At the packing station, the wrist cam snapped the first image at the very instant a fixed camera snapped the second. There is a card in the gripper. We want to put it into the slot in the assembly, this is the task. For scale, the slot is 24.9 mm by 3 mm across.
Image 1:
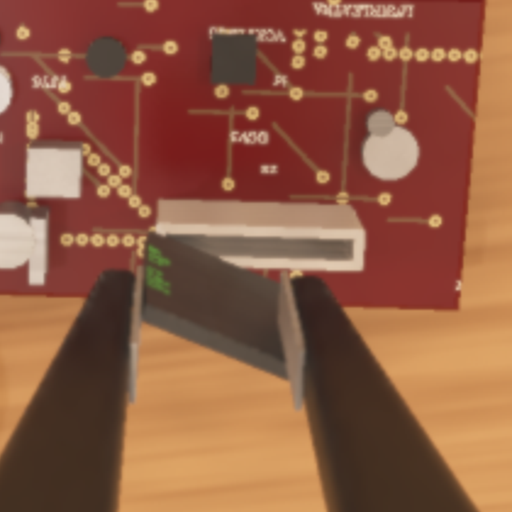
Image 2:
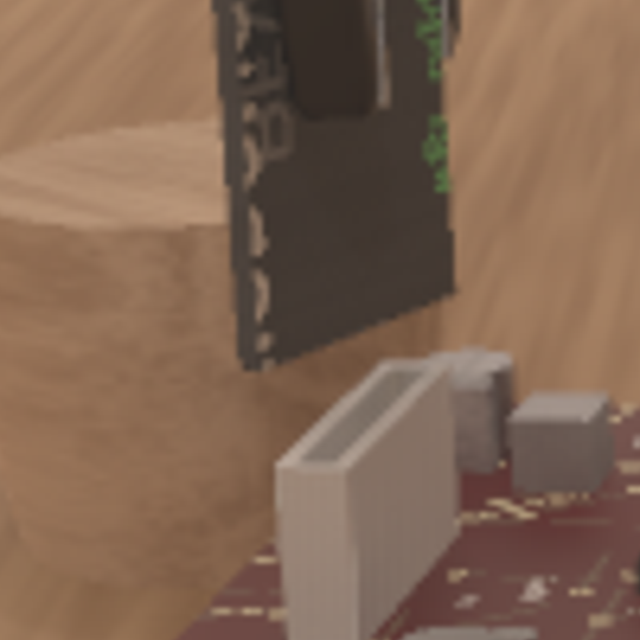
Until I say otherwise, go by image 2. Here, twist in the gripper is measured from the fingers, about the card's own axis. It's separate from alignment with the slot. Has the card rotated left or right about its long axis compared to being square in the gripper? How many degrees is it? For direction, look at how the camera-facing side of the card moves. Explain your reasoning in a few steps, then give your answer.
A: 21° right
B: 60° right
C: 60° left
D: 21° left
Across its leading end, its midline runs from [339, 330] to [361, 333]
Square in the fingers, that would run from [337, 332] to [364, 332]
So it's rolled about 21° left
=> D
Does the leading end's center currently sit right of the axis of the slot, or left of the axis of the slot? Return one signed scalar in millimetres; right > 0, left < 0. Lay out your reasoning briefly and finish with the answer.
Leading end at [350, 332], slot at [365, 413]
Gap along the axis ≈ 5.3 mm
Pushed straight in, it lands at [355, 398]
Its miss has a component of 8.7 px left
Scale that way ≈ 13.26 px/mm
Offset = 8.7 / 13.26 = 0.7 mm
=> -0.7
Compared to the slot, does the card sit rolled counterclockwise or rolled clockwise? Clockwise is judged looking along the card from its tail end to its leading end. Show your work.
Across its leading end, its midline runs from [339, 330] to [361, 333]
Matched to the slot, that would run from [337, 332] to [364, 332]
So it's rolled about 21° clockwise
=> Clockwise
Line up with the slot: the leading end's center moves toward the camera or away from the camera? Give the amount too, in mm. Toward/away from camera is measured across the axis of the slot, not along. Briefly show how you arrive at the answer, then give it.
Image 2: leading end at [350, 332], slot at [365, 413]
Image 1: leading end at [231, 271], slot at [259, 247]
Let g be the gap along the axis, d the offset away from image 2's camera, and s the offset to the right in image 2
s ≈ -0.7 mm
In image 2 it looks 6.2 mm out along the axis: 0.96 g + 0.28 d = 6.2
In image 1 it looks -4.2 mm across the axis (right is positive): -1.0 d - 0.05 s = -4.2
Solving: g = 5.2 mm, d = 4.2 mm
=> Toward, 4.2 mm
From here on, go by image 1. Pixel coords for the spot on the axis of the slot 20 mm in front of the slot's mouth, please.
[269, 291]
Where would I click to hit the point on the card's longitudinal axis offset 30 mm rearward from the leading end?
[243, 348]
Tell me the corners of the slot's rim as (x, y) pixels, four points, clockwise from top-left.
[166, 233], [354, 239], [352, 261], [165, 254]
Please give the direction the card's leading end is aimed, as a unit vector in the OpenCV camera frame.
[0.05, -0.25, 0.97]
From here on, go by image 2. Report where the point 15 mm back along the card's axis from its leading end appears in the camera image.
[338, 139]
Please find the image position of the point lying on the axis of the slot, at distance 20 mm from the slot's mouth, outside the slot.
[347, 154]
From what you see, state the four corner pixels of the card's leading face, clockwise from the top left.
[239, 370], [435, 293], [456, 296], [261, 374]
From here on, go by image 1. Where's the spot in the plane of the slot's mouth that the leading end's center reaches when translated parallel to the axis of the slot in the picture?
[230, 260]
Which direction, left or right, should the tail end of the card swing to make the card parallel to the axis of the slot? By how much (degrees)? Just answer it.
0°
